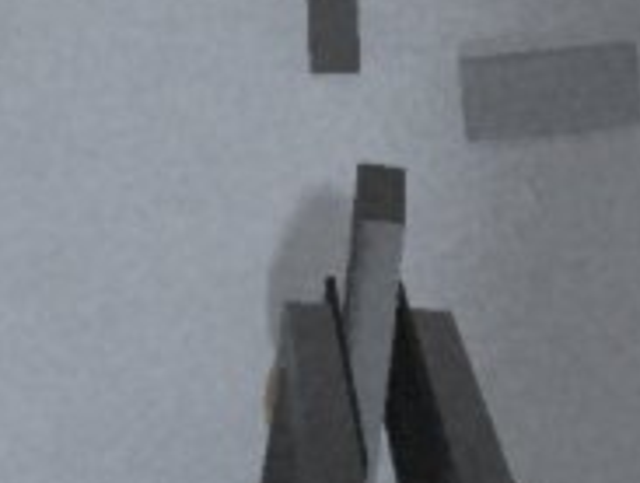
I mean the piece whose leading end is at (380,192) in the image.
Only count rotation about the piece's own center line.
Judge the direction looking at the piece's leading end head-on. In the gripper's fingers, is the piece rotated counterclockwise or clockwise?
clockwise

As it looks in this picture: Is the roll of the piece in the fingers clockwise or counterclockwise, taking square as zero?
clockwise

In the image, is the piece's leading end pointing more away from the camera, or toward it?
toward

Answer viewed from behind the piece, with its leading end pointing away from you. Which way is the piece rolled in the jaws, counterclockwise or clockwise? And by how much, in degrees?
counterclockwise, 9°
